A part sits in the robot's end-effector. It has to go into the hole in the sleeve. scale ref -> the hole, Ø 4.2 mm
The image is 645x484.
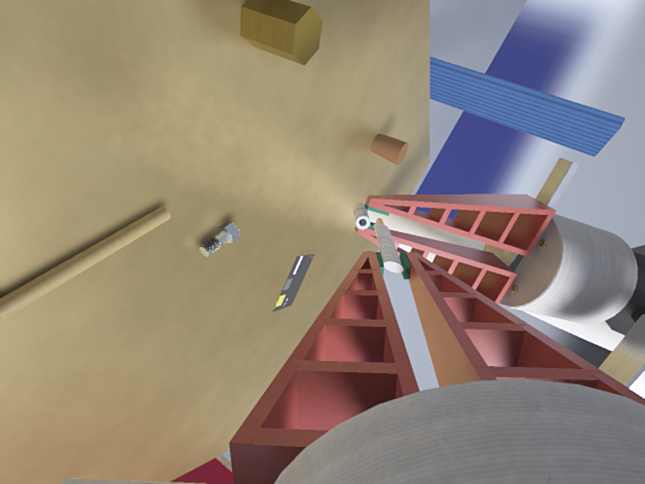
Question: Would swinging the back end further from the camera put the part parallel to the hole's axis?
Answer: yes
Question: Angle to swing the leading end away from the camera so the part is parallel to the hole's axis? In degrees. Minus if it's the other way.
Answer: -3
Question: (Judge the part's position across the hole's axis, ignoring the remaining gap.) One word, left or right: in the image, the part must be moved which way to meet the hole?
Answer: left
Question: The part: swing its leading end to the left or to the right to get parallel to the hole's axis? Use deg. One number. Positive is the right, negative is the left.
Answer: -1
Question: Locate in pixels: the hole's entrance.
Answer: (362, 222)
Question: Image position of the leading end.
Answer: (379, 221)
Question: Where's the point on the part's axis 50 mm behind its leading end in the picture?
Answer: (391, 258)
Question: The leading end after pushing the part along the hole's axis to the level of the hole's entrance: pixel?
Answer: (378, 218)
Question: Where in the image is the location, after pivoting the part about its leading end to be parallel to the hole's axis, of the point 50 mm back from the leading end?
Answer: (394, 263)
